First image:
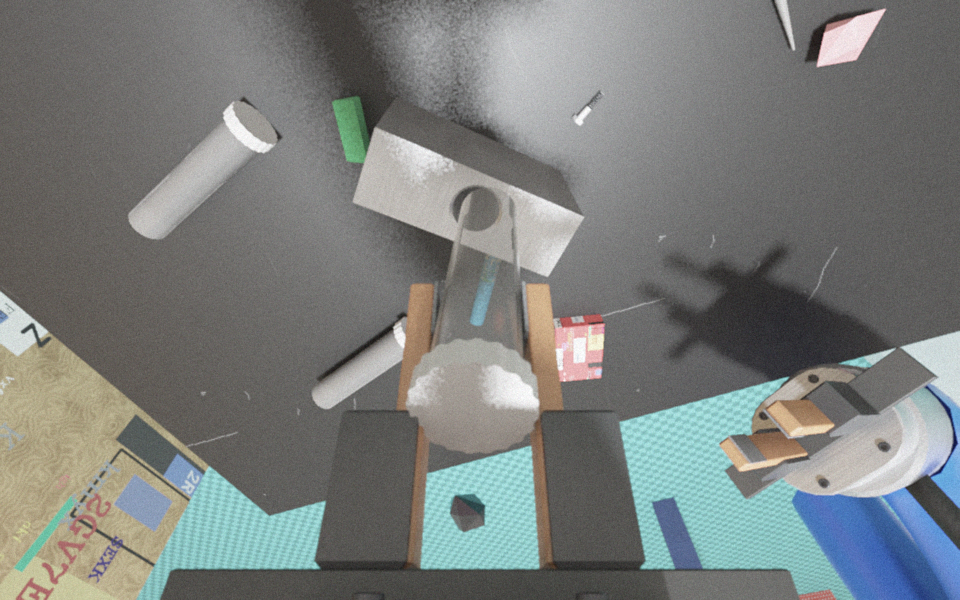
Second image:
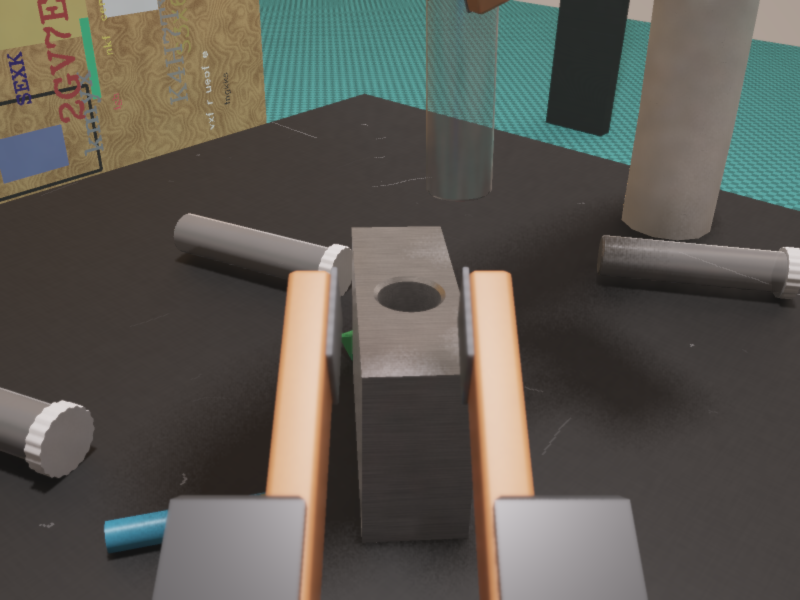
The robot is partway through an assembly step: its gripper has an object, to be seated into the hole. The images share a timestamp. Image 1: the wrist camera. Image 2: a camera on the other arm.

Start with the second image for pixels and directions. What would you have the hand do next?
Tilt the object's rear end 2 degrees to the right and 3 degrees nearer to the camera, pivoting on its tip. Shift the object 16 mm to the left and 4 mm nearer to the camera. Then slide it straight in.
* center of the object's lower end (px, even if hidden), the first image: (488, 213)
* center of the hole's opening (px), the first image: (475, 211)
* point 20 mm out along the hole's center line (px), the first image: (476, 228)
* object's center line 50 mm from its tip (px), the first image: (483, 278)
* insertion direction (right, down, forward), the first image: [-0.02, -0.56, 0.83]
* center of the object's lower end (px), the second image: (458, 191)
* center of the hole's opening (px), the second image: (409, 293)
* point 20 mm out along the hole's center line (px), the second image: (411, 244)
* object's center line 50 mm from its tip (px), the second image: (461, 40)
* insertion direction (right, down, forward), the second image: [-0.02, 0.86, 0.51]
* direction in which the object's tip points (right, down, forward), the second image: [0.02, 0.89, 0.45]
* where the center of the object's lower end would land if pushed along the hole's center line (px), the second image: (452, 289)
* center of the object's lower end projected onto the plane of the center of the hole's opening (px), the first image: (485, 180)
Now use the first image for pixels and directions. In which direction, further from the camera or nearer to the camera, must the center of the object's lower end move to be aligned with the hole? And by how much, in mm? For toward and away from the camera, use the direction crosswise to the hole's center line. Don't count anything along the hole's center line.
further, 15 mm
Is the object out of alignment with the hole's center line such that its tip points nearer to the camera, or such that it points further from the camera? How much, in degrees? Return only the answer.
0 degrees
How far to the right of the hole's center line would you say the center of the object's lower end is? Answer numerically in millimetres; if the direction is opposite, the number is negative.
6
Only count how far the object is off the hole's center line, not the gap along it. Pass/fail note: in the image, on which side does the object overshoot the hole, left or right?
Right
